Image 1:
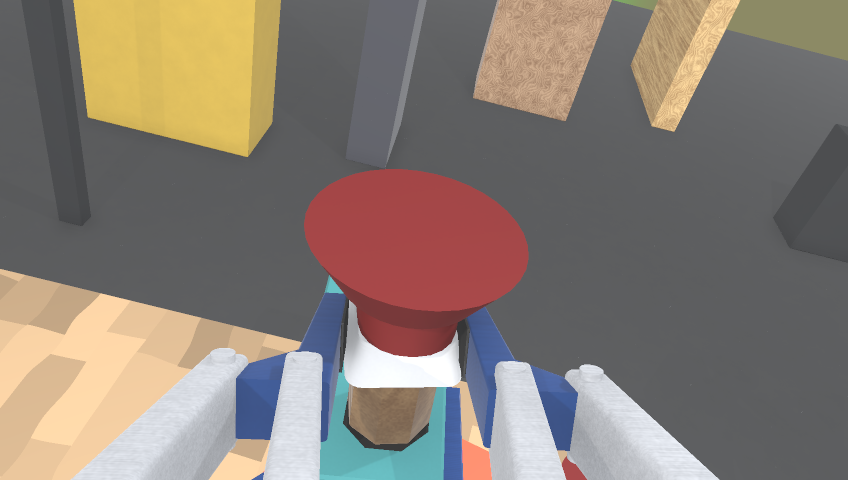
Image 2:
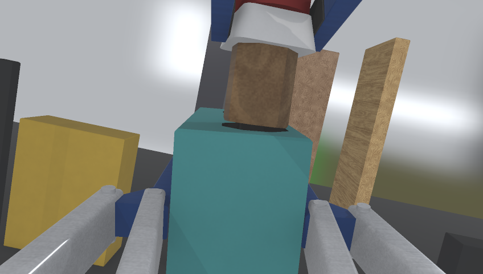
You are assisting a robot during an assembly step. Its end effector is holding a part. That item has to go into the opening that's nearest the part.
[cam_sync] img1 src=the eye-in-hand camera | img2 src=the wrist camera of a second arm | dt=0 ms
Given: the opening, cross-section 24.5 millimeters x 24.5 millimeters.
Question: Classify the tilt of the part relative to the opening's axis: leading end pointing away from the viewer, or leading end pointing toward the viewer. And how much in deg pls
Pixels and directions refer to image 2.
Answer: 4° toward
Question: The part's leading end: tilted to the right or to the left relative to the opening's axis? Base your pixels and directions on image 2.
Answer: Left
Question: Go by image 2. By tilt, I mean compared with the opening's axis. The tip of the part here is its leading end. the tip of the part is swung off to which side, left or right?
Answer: left
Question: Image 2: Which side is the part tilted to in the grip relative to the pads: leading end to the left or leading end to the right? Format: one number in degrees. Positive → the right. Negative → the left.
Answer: -3
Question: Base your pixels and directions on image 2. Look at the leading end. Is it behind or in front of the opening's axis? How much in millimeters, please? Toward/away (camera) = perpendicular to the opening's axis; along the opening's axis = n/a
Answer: 1 mm in front
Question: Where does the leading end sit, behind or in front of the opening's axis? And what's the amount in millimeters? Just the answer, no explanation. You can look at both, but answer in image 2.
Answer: 1 mm in front
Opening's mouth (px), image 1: (387, 413)
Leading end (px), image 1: (387, 413)
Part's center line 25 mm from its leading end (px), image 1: (397, 350)
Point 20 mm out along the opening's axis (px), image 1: (391, 367)
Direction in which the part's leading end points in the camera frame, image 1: [-0.14, 0.82, 0.56]
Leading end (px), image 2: (254, 124)
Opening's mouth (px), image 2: (254, 126)
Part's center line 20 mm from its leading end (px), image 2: (262, 70)
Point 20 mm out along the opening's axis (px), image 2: (259, 72)
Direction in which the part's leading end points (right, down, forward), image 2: [-0.13, 0.99, 0.06]
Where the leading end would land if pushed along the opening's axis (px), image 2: (254, 127)
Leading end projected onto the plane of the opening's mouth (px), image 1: (387, 415)
